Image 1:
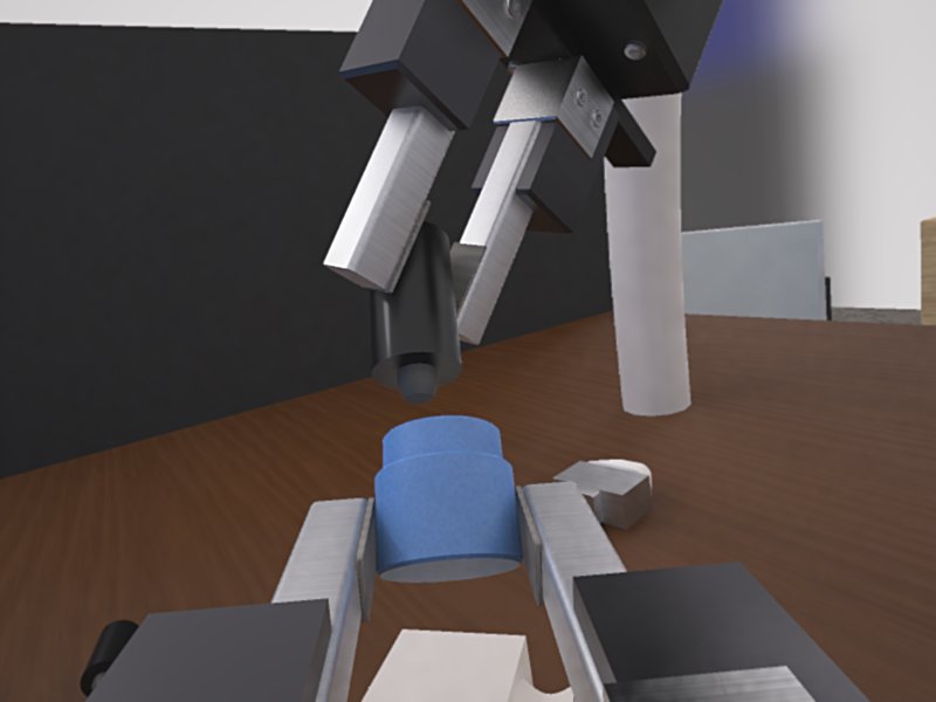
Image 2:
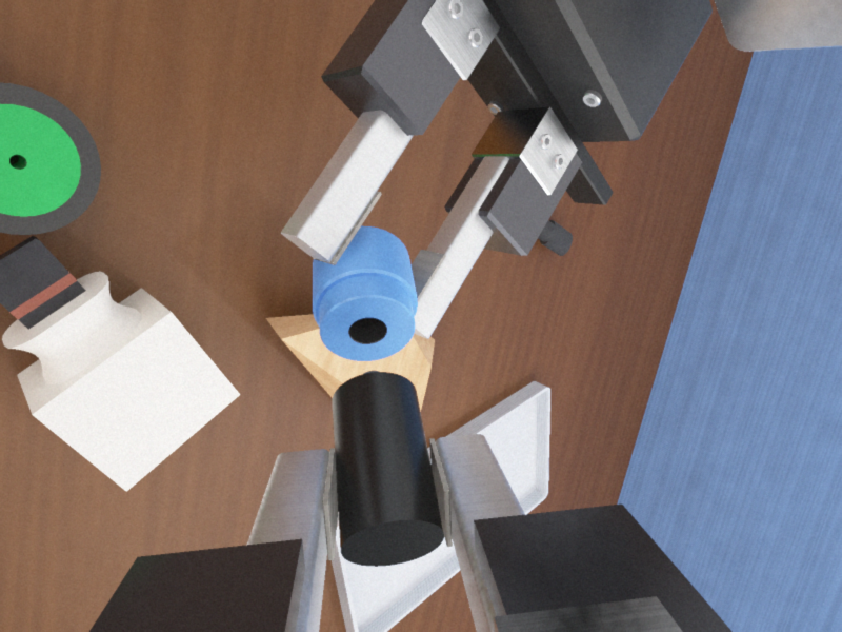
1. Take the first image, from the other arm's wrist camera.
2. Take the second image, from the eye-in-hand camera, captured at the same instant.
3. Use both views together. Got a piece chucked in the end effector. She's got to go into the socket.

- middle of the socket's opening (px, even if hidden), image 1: (441, 437)
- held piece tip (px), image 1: (418, 398)
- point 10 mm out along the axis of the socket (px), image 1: (438, 388)
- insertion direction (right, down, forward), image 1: [0.08, 0.88, -0.47]
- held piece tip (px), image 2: (372, 378)
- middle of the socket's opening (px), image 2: (368, 331)
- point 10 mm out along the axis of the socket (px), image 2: (371, 364)
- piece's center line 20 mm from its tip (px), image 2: (382, 457)
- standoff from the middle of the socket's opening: 10 mm
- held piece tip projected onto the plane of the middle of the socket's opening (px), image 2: (369, 346)
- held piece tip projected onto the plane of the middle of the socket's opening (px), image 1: (421, 444)
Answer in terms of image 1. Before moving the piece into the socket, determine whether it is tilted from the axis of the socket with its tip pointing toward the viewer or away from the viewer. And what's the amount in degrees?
away, 1 degree
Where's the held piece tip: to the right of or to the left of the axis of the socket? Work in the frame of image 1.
left
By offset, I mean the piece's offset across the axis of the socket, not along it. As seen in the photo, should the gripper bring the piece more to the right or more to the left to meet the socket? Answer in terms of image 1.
It should bring it more to the right.
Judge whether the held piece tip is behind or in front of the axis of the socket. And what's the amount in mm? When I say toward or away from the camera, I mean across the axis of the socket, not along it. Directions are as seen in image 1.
behind, 3 mm
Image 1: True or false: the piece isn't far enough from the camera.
False
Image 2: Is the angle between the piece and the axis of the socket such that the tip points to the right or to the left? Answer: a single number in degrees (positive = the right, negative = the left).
-1
